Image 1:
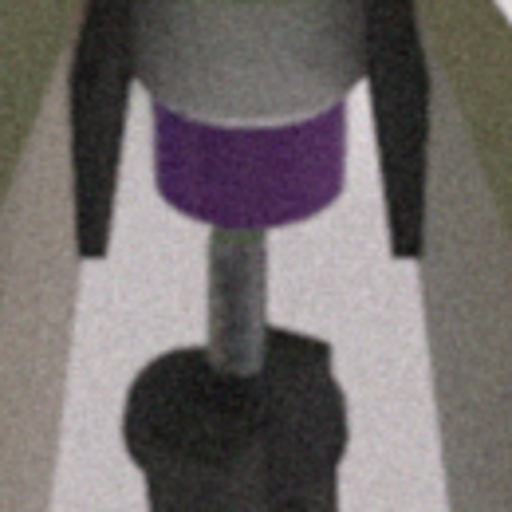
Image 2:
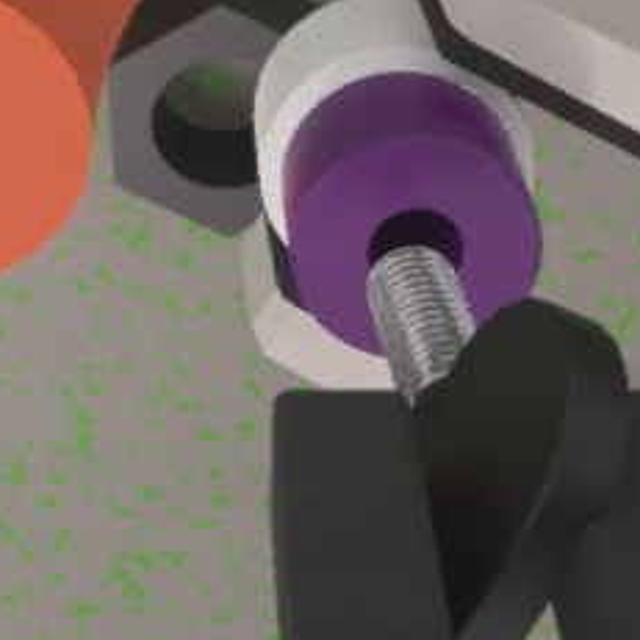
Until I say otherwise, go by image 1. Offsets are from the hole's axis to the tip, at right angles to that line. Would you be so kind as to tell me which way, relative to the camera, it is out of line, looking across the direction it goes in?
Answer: Away from the camera
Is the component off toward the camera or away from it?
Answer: away
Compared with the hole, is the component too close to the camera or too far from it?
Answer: Too far
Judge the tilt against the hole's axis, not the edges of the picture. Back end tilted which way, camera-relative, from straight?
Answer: Toward the camera.
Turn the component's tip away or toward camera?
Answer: toward
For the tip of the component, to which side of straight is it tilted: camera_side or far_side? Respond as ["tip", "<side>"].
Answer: ["tip", "far_side"]
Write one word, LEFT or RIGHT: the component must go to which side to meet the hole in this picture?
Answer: RIGHT
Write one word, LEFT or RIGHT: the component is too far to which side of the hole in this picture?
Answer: LEFT
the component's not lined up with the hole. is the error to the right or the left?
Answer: to the left
